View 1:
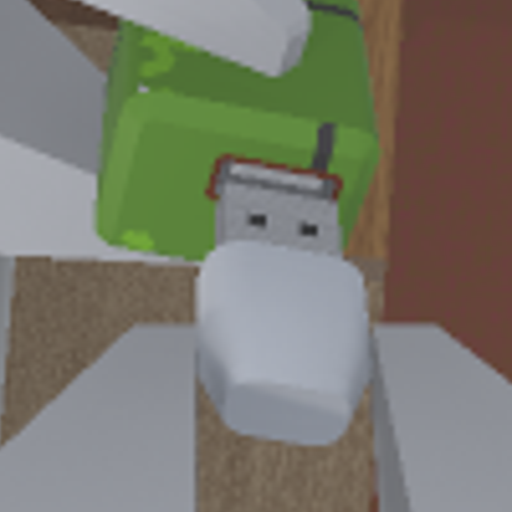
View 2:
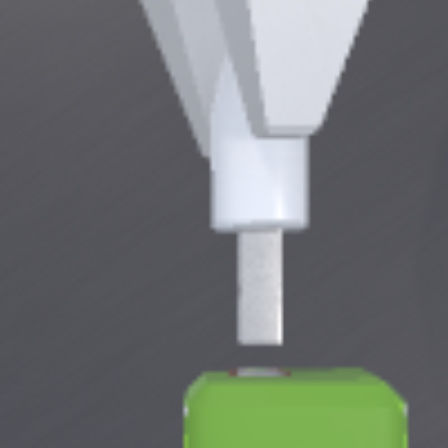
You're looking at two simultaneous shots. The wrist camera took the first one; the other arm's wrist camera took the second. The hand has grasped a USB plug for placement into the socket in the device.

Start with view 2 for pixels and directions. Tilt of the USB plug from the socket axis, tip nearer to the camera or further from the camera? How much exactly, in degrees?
0 degrees

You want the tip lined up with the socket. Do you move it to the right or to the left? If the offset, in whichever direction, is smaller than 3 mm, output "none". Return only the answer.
none

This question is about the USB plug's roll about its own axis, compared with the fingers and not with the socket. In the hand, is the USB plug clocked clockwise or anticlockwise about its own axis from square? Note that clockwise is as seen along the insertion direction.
Clockwise

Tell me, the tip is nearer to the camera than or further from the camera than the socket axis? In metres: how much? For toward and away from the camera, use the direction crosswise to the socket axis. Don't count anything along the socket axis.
0.0000 m
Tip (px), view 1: [275, 207]
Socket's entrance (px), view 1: [274, 187]
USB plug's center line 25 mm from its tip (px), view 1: [284, 376]
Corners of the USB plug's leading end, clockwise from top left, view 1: [224, 179], [337, 201], [325, 234], [214, 213]
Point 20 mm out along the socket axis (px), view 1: [281, 315]
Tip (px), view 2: [259, 342]
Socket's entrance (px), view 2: [259, 372]
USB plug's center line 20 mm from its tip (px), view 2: [258, 153]
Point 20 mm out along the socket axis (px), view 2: [258, 184]
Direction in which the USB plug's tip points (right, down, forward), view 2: [0.01, 1.00, 0.04]
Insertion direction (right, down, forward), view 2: [0.01, 1.00, 0.04]
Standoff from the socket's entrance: 0.0032 m
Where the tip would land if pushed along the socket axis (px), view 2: [260, 372]
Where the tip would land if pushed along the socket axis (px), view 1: [274, 188]
